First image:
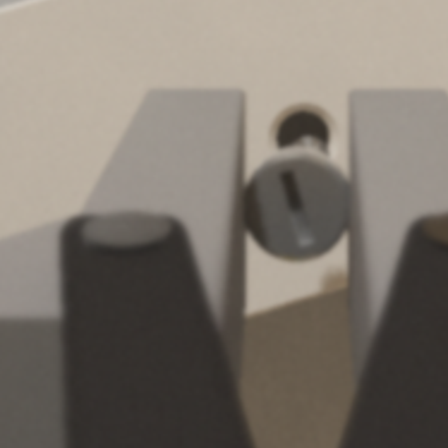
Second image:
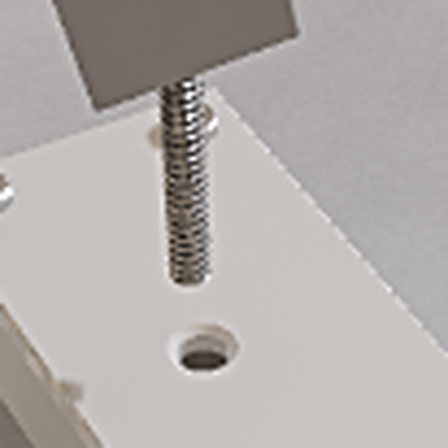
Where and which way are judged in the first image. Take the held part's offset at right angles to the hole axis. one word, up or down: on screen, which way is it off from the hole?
down
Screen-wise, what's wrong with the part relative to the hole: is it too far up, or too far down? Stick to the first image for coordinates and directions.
It's too far down on the screen.
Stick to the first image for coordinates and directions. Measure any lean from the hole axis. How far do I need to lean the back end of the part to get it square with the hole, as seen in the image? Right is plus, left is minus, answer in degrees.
5°
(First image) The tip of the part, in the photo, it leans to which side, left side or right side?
right
